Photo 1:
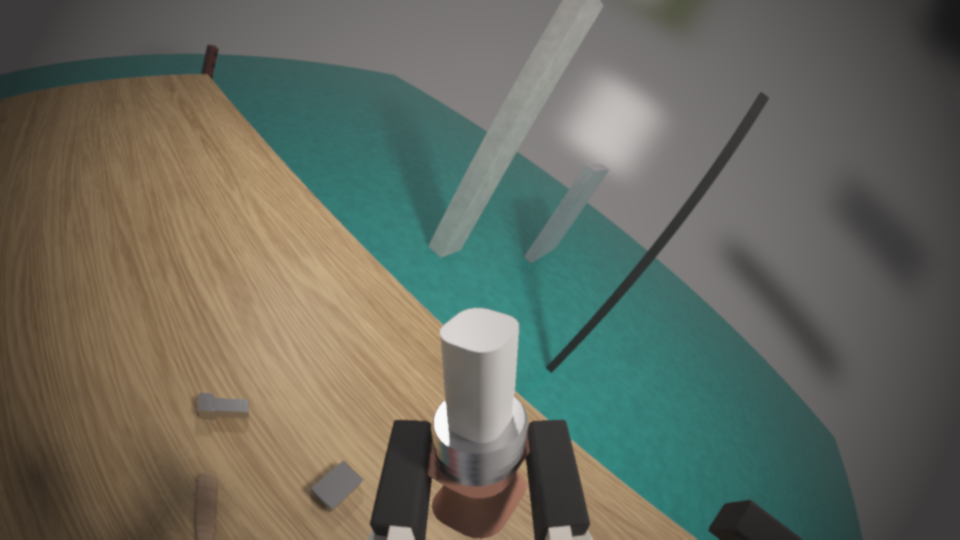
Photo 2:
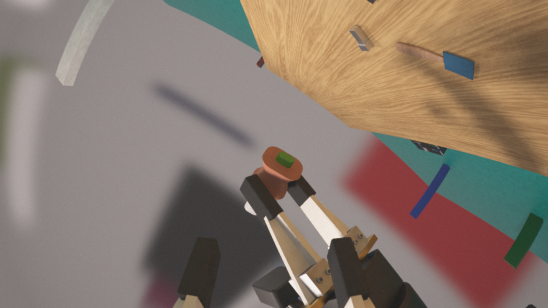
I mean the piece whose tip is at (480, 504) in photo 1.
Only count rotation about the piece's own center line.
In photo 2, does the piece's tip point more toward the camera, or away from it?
Toward
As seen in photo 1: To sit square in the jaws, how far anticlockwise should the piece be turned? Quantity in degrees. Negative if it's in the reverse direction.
31
